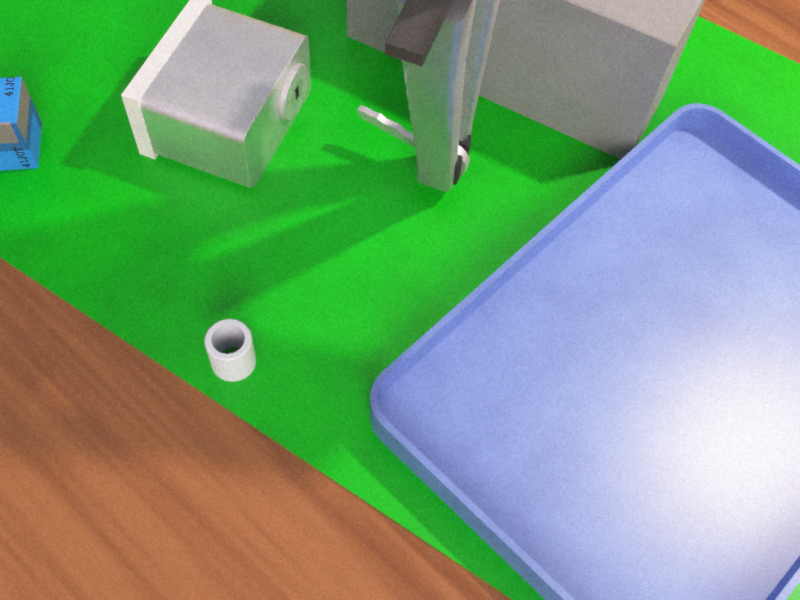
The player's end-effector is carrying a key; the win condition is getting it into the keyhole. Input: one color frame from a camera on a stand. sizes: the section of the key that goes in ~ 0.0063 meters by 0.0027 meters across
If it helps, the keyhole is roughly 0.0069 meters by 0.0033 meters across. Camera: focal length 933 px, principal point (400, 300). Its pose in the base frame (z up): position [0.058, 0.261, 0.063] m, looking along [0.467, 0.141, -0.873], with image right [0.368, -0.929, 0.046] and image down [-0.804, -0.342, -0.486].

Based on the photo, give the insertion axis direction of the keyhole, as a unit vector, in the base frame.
[0.00, 1.00, 0.00]
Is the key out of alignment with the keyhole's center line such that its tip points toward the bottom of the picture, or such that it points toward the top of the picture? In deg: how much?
10° up
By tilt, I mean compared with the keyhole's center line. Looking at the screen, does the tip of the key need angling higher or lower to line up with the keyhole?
Lower
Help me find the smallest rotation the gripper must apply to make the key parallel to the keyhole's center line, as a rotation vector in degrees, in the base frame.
[-8, 0, 6]
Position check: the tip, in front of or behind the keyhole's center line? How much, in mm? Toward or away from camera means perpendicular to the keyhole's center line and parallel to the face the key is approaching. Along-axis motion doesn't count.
1 mm in front
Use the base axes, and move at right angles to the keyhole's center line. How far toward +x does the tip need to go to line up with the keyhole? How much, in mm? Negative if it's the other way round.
-1
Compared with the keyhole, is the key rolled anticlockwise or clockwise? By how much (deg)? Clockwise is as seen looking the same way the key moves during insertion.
Unclear from this view: probably between 1° anticlockwise and 31° anticlockwise. A closer look or another angle would help.
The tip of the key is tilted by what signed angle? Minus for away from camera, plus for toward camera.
+3°
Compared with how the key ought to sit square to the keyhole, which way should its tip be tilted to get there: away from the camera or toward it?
Away from the camera
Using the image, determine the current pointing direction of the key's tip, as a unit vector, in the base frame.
[0.11, 0.98, 0.14]
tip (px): (358, 108)
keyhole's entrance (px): (297, 92)
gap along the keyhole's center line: 27 mm
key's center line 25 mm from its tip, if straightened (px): (415, 128)
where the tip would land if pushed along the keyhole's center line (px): (297, 88)
